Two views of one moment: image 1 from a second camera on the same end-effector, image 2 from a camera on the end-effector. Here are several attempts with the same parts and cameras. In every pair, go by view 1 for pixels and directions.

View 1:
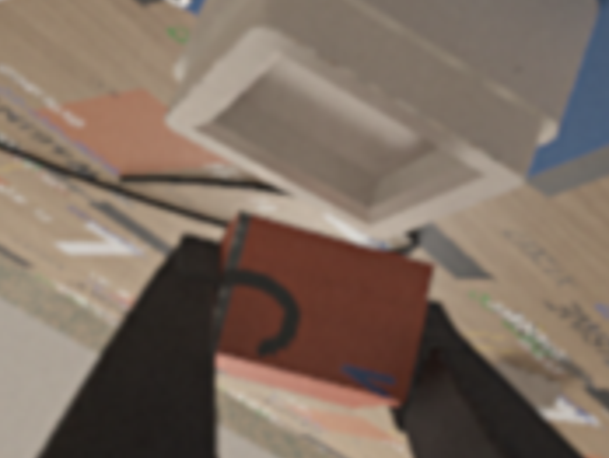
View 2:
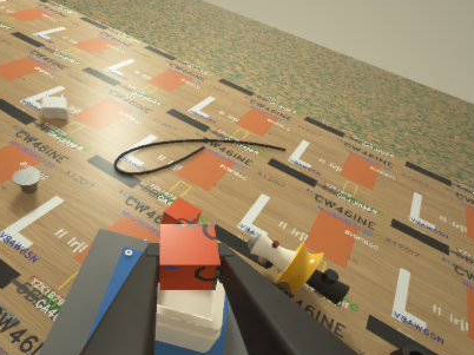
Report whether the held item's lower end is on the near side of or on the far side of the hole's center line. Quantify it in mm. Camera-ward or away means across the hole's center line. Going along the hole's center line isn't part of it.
Far side, 1.1 mm

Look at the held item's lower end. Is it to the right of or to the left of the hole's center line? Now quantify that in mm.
Right, 4.3 mm

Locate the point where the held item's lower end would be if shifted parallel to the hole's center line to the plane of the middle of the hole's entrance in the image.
(353, 163)

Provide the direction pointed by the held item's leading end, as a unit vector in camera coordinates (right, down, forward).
[0.24, -0.96, 0.14]

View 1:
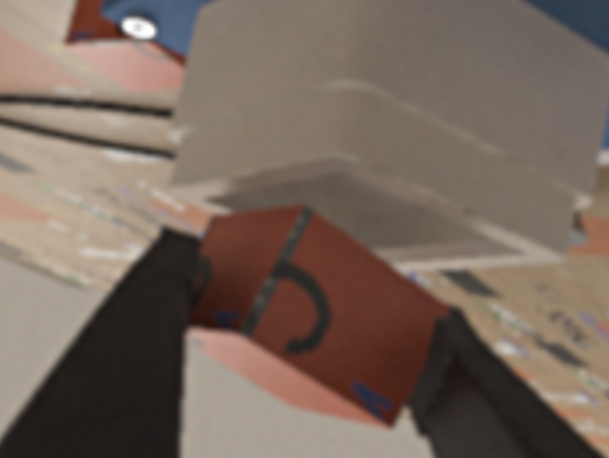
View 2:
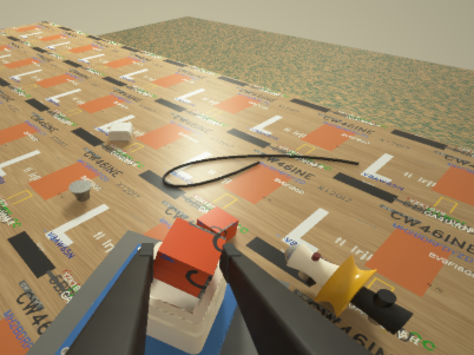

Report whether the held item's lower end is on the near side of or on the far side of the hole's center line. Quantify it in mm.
Far side, 0.9 mm

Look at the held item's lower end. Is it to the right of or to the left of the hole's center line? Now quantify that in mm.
Left, 3.7 mm

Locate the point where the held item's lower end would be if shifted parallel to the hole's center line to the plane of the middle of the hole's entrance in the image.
(334, 222)

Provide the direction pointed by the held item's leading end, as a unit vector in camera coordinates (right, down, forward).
[0.45, -0.87, 0.19]

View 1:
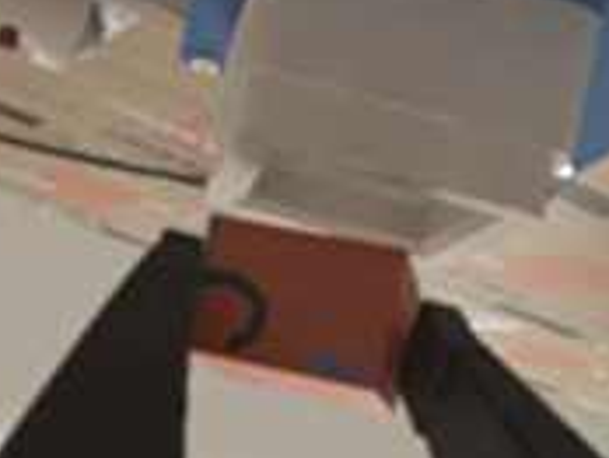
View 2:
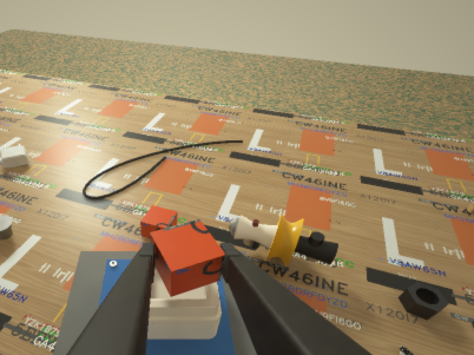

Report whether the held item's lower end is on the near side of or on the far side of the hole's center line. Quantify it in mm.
Near side, 4.7 mm

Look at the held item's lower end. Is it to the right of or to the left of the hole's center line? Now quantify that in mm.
Left, 3.2 mm

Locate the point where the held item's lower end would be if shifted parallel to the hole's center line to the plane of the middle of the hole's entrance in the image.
(336, 198)

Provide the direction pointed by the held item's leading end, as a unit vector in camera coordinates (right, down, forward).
[0.24, -0.96, 0.14]

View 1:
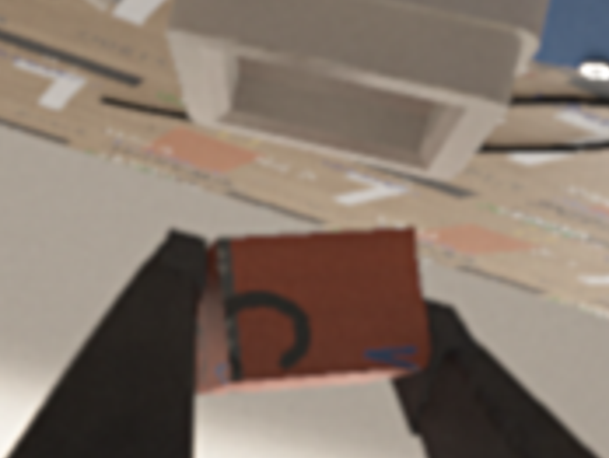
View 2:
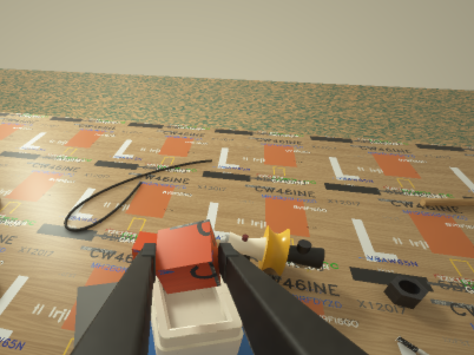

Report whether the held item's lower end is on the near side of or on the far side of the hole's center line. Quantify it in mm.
Far side, 5.7 mm

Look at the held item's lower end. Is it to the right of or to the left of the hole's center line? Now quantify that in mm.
Left, 0.2 mm

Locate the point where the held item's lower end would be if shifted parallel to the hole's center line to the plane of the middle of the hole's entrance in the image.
(322, 125)

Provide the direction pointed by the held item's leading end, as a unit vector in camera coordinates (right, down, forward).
[-0.09, -0.99, 0.12]

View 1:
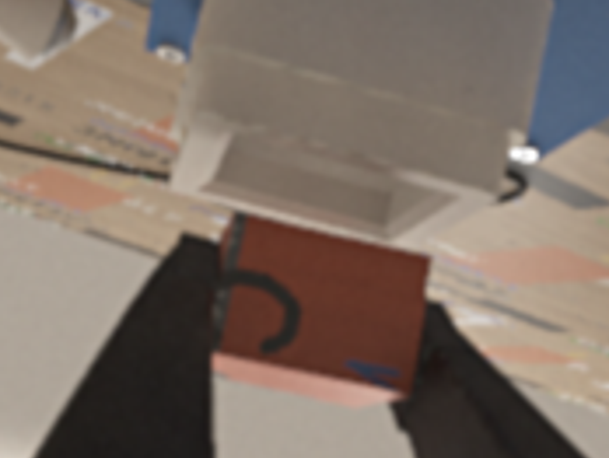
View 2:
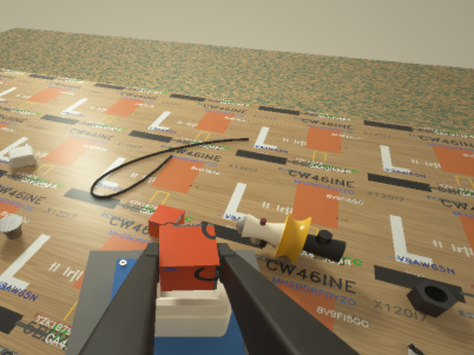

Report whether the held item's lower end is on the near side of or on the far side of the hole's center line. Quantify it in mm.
Near side, 5.6 mm

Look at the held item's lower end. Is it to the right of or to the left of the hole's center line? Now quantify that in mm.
Right, 1.6 mm

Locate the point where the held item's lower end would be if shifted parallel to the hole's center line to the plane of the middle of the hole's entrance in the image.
(328, 185)

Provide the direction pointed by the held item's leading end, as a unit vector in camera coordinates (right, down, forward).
[0.19, -0.97, 0.17]
